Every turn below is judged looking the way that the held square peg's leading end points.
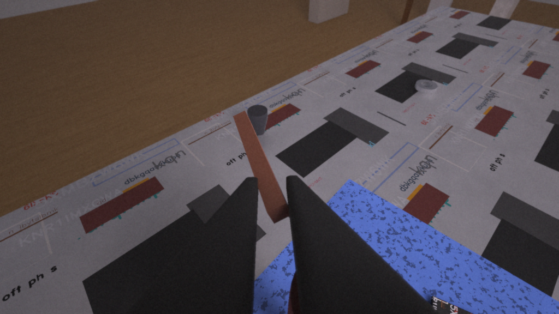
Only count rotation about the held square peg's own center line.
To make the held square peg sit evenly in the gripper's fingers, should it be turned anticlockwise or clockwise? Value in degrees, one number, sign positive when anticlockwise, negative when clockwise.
-19.3

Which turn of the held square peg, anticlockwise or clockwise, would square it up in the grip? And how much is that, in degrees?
19.3° clockwise
